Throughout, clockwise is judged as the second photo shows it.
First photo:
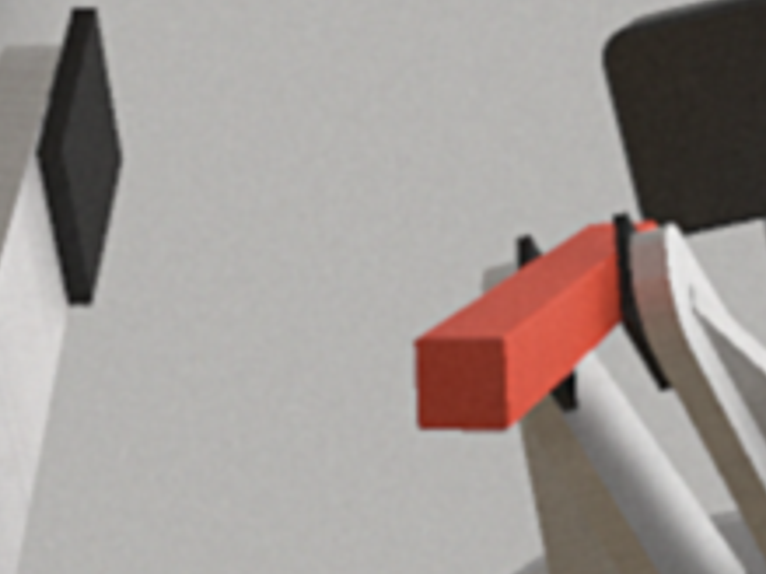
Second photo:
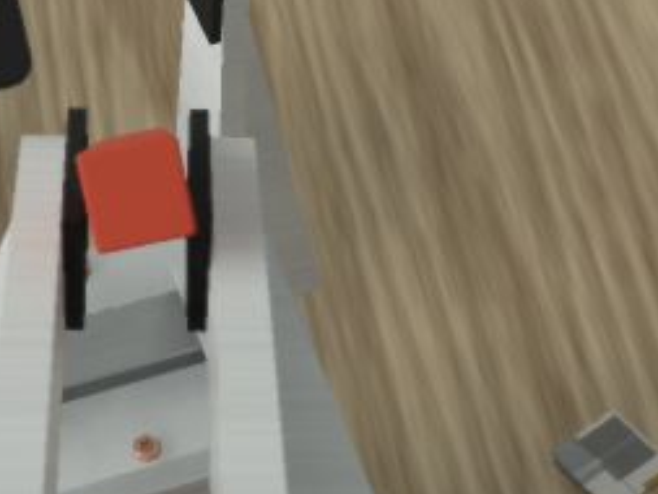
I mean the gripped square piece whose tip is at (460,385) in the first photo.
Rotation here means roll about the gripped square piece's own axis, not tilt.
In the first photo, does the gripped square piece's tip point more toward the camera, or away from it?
Toward
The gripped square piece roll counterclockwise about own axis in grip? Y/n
Yes
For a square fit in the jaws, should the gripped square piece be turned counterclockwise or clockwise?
Clockwise
